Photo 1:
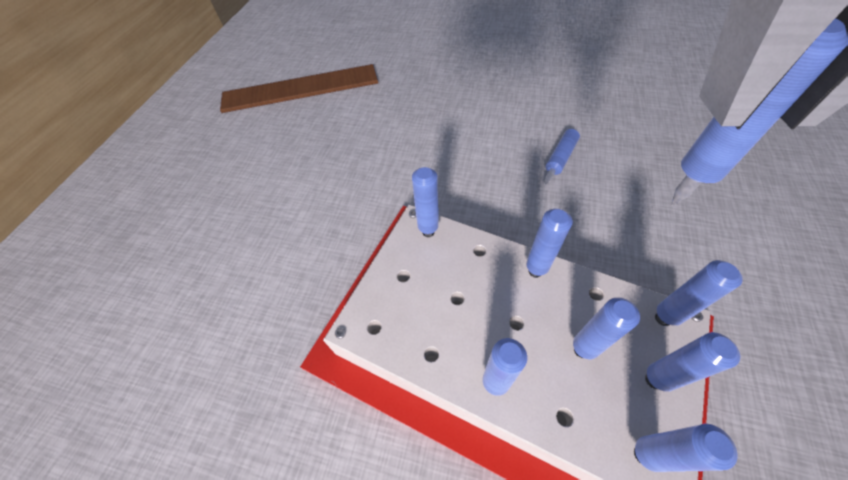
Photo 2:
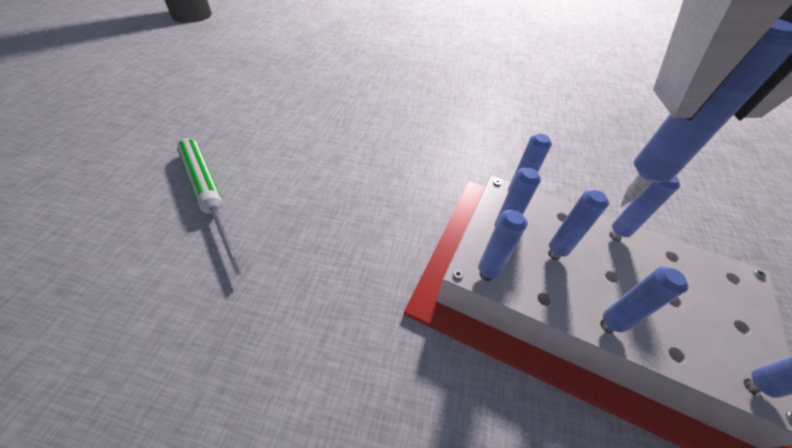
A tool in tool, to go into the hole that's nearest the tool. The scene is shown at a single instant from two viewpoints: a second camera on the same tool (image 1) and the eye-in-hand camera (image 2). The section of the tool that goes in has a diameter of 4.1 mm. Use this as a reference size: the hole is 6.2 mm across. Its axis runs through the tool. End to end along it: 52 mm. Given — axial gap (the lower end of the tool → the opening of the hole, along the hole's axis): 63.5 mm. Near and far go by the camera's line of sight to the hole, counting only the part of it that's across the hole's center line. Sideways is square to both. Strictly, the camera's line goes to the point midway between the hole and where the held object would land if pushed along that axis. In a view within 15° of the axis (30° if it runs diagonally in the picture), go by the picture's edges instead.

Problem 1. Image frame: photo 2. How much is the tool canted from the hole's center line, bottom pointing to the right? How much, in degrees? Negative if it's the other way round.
0
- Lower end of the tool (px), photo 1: [672, 205]
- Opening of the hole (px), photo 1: [596, 294]
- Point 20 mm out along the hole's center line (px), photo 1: [613, 272]
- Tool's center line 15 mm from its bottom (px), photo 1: [701, 169]
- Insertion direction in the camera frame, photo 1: [0.05, 0.54, 0.84]
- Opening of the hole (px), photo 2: [544, 299]
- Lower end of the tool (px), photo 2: [621, 206]
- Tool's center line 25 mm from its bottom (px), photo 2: [677, 140]
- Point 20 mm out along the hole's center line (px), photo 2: [563, 277]
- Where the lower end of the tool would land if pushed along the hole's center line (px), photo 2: [542, 299]
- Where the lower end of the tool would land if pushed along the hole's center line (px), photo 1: [598, 294]
